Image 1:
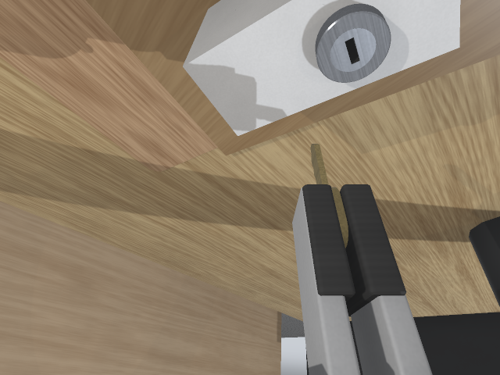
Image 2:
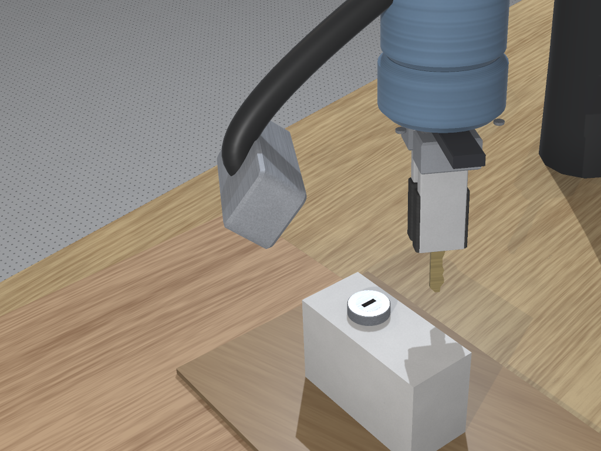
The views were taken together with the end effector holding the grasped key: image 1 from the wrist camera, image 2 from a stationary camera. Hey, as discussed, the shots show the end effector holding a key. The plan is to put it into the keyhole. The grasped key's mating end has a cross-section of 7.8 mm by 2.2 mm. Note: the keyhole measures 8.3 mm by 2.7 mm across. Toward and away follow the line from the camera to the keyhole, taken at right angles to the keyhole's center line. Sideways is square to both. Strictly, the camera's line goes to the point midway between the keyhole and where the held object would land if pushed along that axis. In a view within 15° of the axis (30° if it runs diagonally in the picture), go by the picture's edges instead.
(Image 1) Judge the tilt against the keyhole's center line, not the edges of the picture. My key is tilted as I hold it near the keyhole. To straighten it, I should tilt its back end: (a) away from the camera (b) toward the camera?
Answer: b
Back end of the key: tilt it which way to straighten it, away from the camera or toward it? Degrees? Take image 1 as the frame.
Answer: Toward the camera, 2°
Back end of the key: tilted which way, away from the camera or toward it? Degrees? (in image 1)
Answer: Away from the camera, 2°
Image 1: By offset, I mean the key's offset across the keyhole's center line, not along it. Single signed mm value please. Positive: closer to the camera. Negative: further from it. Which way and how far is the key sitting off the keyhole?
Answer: -29.6
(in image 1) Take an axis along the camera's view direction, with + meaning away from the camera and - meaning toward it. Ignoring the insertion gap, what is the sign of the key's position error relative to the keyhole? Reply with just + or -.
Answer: +
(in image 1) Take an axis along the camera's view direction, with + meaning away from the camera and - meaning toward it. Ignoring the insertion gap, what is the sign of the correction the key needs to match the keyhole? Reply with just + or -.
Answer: -
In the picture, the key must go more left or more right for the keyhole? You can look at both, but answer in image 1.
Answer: More right
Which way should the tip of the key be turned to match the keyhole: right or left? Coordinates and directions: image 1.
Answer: Right
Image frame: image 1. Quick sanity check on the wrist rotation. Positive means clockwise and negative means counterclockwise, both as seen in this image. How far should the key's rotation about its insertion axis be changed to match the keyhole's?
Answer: -30°
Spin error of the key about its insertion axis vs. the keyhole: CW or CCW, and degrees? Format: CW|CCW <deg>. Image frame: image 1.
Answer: CW 30
